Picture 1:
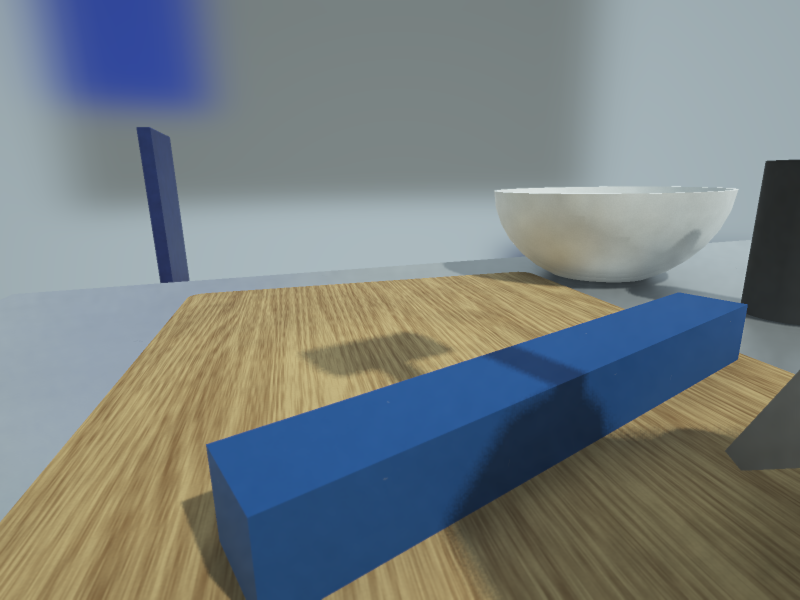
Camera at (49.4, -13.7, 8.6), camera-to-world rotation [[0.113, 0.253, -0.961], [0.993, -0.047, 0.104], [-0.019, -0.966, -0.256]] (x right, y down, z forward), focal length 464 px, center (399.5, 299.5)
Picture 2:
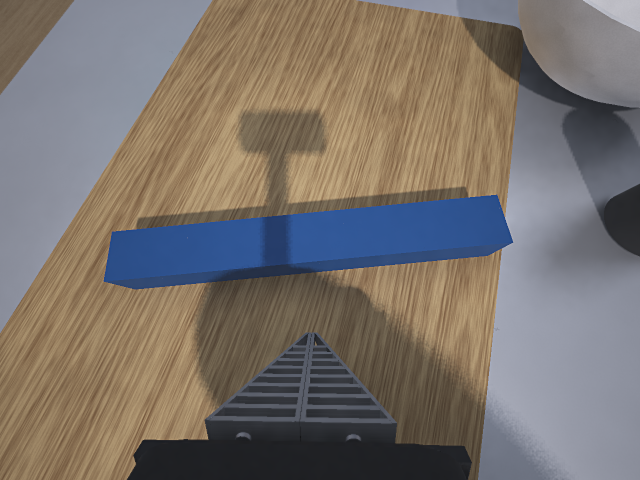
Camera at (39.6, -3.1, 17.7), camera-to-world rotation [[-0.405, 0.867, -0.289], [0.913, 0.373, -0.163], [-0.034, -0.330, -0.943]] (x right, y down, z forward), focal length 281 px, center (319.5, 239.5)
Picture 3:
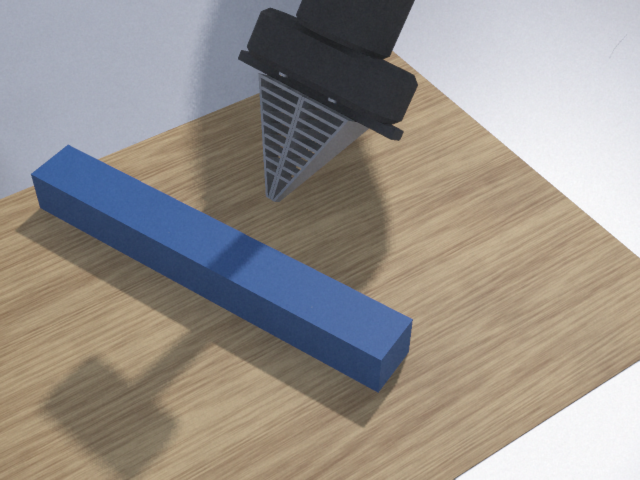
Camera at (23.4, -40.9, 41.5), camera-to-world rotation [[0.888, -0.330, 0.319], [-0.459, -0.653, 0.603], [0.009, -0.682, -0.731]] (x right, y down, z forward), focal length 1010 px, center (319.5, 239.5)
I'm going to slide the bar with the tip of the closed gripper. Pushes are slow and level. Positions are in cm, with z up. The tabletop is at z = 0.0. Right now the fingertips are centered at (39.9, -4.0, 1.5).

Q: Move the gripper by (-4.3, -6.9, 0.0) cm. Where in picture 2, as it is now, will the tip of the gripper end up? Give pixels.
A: (241, 224)

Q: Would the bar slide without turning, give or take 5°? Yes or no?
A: No

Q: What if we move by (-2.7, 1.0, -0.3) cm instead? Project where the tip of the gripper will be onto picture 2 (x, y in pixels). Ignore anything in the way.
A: (347, 298)
